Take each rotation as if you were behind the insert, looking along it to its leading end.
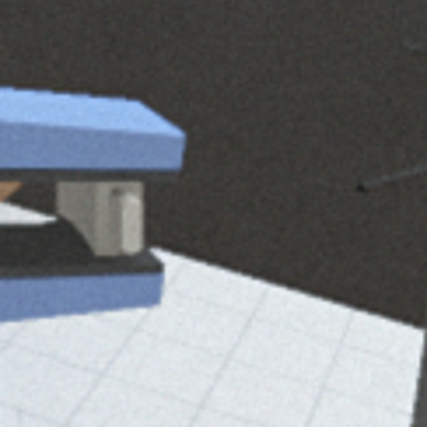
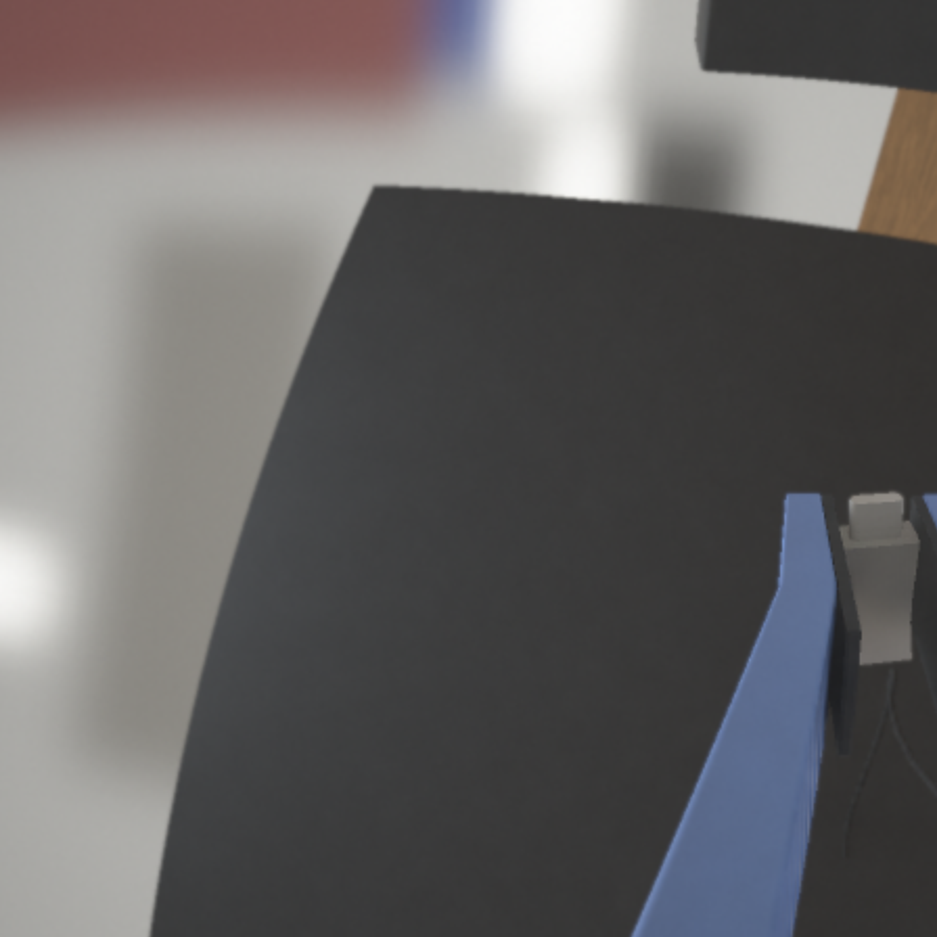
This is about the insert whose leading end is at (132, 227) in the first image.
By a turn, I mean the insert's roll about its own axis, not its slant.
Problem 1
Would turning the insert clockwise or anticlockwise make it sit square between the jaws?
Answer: Anticlockwise

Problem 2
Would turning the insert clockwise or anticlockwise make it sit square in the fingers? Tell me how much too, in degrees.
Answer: Anticlockwise, 7 degrees
